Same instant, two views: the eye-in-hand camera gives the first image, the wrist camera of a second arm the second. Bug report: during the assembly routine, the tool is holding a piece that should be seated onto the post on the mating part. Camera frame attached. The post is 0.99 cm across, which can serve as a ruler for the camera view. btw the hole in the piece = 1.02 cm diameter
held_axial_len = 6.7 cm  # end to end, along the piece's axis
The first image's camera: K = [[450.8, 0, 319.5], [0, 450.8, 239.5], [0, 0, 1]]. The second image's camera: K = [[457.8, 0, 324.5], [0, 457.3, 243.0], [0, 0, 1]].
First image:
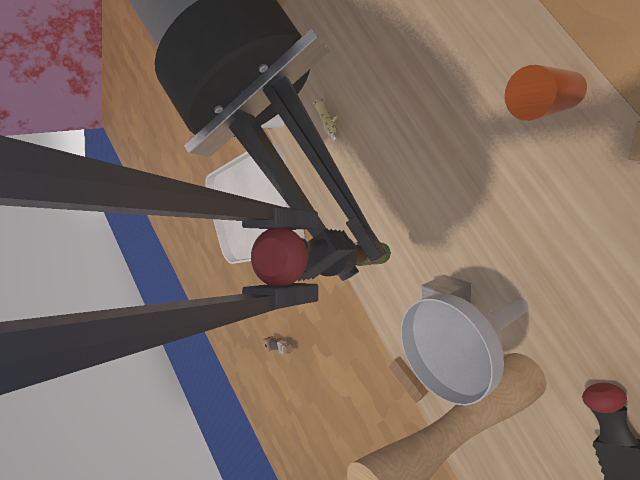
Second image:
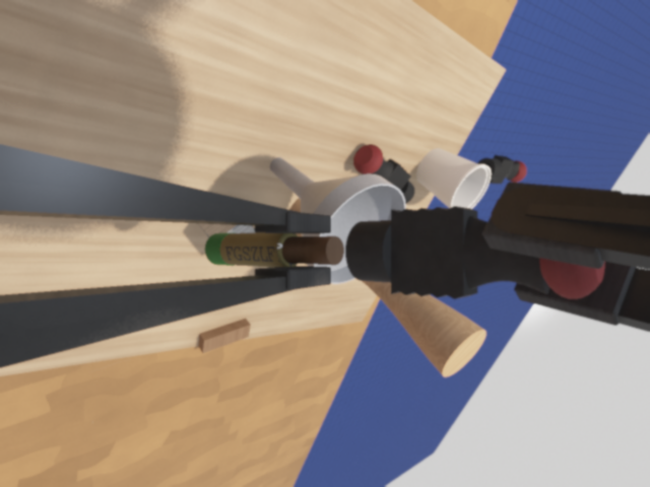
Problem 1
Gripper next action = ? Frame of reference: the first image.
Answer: It's lined up and straight, so push it straight on.
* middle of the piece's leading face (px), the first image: (338, 254)
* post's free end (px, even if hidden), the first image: (346, 254)
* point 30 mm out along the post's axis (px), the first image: (323, 255)
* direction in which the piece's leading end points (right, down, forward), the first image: [0.39, 0.02, 0.92]
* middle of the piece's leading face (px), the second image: (362, 251)
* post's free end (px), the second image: (335, 250)
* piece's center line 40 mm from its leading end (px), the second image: (485, 252)
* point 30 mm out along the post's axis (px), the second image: (414, 251)
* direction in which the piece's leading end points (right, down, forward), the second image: [-0.77, 0.00, 0.64]
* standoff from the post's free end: 11 mm
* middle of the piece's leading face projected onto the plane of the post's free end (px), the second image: (335, 250)
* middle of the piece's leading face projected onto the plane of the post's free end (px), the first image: (346, 254)

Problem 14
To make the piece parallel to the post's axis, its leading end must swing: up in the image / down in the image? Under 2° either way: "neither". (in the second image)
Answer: neither
